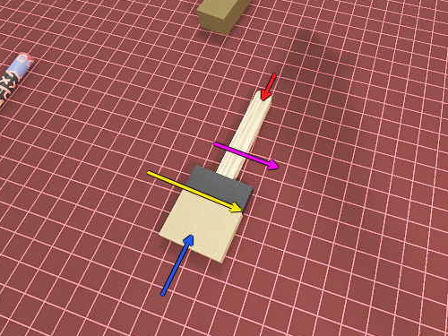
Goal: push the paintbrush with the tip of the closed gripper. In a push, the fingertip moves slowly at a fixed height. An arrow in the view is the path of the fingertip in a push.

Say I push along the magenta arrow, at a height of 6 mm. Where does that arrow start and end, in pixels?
From (214, 143) to (276, 167)

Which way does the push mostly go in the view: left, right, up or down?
right

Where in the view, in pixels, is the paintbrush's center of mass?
(222, 182)

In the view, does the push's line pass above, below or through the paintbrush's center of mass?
Above it

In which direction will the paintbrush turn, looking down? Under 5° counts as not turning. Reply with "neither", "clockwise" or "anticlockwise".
clockwise
